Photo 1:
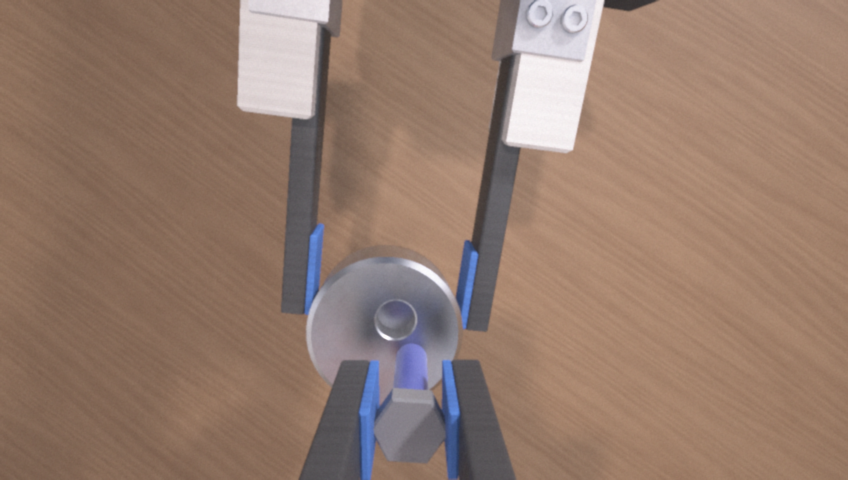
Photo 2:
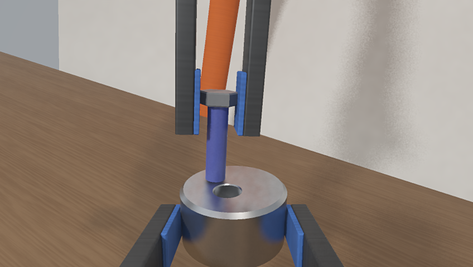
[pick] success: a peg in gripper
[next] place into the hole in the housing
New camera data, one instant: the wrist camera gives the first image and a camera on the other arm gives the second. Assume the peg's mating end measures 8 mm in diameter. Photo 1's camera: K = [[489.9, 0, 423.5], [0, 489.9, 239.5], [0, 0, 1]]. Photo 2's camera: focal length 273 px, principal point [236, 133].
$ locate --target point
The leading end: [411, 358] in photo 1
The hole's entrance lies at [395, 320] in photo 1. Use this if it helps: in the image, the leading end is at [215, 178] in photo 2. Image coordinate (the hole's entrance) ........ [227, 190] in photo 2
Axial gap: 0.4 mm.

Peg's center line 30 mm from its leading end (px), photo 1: [410, 419]
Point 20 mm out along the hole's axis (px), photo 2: [227, 138]
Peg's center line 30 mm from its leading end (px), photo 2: [218, 104]
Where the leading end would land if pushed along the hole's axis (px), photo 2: [215, 178]
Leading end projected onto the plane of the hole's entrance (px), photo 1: [411, 357]

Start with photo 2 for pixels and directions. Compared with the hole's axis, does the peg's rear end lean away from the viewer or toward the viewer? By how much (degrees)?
Away, 1.4°

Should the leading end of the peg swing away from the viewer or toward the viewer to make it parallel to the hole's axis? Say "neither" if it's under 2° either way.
neither

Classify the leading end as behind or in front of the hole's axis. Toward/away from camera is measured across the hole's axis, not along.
Behind

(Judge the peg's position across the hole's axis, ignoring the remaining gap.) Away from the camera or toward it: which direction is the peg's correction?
Toward the camera.

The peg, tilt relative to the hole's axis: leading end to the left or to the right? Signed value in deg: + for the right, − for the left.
-3.1

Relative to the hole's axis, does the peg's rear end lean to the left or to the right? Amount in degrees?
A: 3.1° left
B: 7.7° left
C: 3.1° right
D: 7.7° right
C
